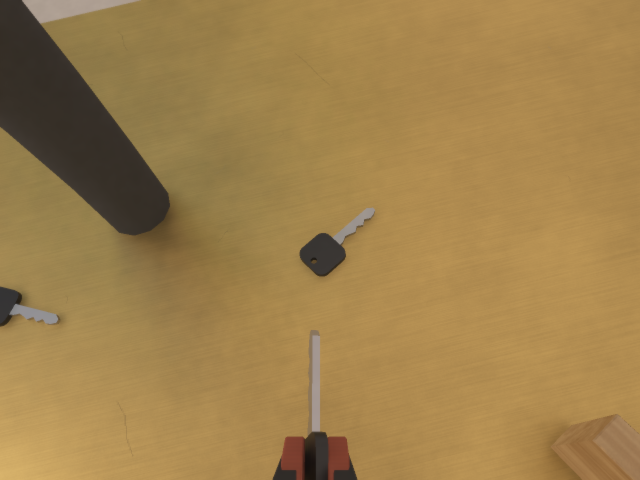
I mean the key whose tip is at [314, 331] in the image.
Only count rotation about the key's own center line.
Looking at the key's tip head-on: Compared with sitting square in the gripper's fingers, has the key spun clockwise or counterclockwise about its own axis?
counterclockwise

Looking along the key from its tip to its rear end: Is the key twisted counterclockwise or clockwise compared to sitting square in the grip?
counterclockwise
